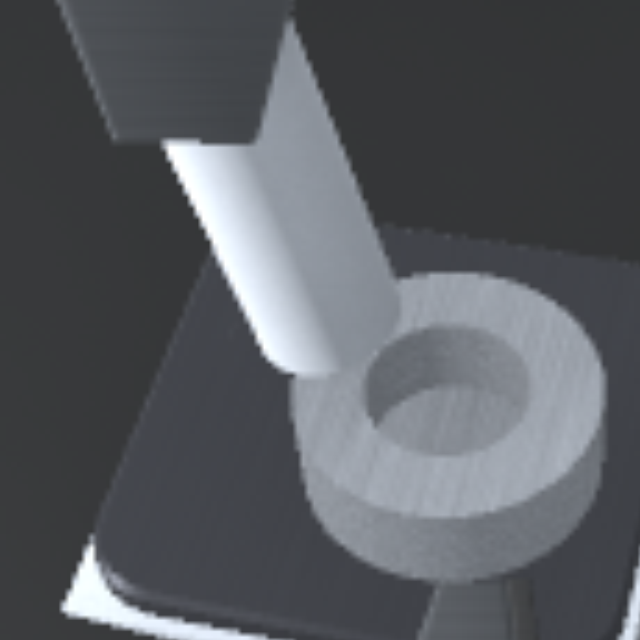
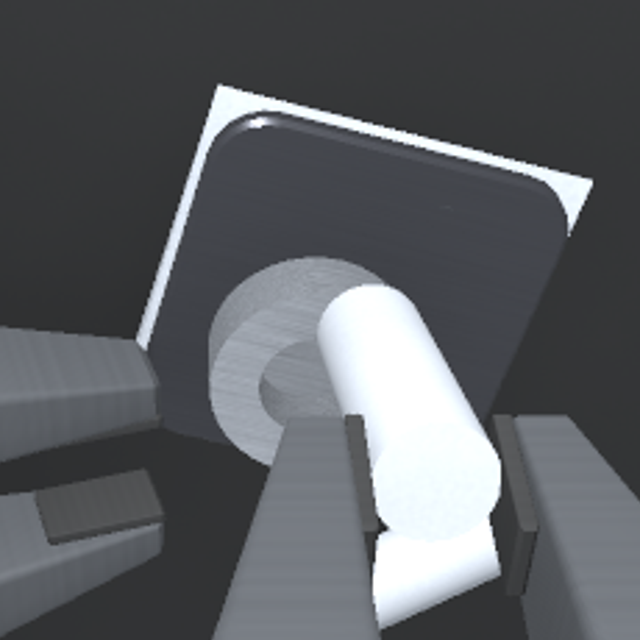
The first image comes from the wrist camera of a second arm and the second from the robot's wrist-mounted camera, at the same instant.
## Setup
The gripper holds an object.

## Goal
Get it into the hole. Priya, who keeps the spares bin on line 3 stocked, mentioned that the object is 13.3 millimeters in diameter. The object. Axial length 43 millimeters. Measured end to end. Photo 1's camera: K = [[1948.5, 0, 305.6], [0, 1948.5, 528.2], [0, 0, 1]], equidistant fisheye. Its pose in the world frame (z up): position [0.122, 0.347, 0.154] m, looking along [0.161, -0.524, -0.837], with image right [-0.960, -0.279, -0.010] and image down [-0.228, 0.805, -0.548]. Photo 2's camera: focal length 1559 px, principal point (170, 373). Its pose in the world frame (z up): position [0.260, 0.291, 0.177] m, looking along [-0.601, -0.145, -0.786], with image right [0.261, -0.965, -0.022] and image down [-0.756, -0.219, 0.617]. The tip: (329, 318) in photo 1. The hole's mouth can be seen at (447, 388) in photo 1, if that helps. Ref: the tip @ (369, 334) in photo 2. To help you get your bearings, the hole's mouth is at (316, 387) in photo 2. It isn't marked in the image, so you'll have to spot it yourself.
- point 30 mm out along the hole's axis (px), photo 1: (428, 145)
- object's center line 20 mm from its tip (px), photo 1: (260, 160)
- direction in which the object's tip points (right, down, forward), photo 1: [0.29, 0.57, 0.76]
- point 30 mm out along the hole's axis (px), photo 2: (337, 530)
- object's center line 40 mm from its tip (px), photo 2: (430, 469)
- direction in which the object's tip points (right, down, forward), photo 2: [-0.04, -0.37, 0.93]
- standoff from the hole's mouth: 3.5 mm
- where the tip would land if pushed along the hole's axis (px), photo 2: (366, 320)
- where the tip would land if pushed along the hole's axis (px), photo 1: (333, 343)
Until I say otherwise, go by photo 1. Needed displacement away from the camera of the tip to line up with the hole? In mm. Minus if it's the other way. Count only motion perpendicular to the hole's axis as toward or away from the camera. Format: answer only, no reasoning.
-6.7
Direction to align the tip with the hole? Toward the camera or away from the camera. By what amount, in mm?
toward, 6.7 mm
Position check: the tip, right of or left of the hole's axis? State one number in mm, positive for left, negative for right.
+9.7
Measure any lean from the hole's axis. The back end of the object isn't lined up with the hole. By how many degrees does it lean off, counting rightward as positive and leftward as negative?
-11°
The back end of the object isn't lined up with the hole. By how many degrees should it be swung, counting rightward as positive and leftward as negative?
+11°
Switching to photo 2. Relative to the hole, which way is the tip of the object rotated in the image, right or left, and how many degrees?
Left, 4 degrees
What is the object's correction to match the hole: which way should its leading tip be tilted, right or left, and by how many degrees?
Right, 4 degrees
